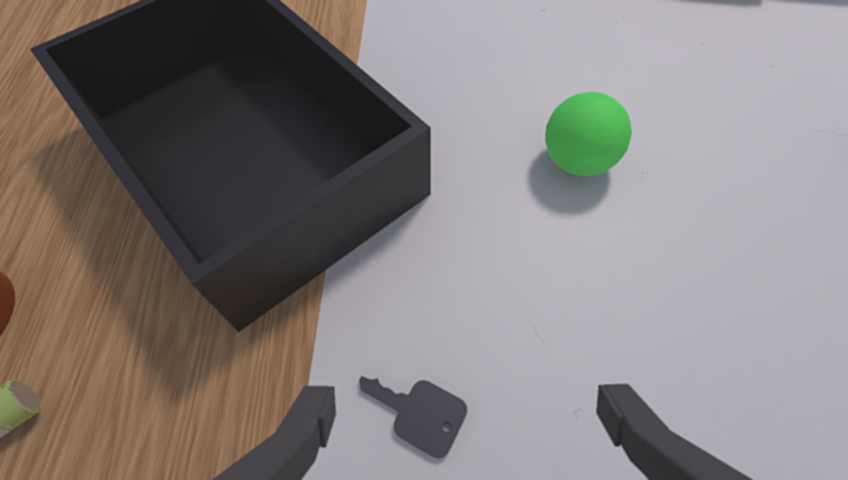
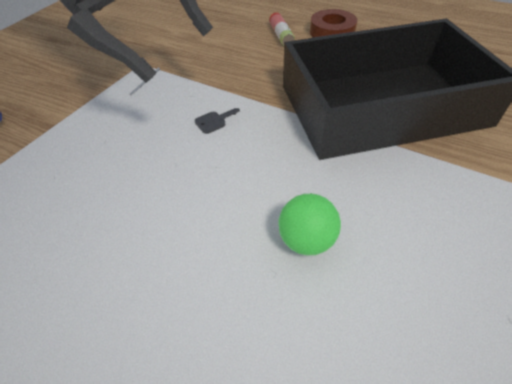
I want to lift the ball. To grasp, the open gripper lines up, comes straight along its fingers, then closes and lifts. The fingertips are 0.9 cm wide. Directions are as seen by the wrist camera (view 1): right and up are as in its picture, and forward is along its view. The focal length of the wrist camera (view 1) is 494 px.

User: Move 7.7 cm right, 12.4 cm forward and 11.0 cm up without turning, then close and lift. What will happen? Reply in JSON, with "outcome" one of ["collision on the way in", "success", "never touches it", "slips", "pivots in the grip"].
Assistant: {"outcome": "success"}

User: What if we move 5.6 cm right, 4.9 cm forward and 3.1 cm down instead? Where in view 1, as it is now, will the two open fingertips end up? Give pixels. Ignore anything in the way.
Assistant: (503, 440) and (697, 439)
